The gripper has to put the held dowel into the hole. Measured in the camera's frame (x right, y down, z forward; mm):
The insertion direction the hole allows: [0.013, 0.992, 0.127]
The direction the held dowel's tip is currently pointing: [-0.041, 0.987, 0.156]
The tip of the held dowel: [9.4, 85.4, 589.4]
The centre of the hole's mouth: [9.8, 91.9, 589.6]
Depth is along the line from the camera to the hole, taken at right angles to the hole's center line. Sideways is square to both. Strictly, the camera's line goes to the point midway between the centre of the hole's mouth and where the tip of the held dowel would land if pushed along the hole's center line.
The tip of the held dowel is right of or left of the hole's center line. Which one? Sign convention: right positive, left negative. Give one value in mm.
-0.3
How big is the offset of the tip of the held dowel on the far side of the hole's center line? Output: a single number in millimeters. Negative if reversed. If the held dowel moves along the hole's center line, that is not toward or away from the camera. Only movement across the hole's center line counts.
+0.6
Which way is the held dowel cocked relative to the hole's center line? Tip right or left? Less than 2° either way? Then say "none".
left
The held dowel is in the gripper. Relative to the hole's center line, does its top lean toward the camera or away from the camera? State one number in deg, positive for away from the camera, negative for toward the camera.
-2
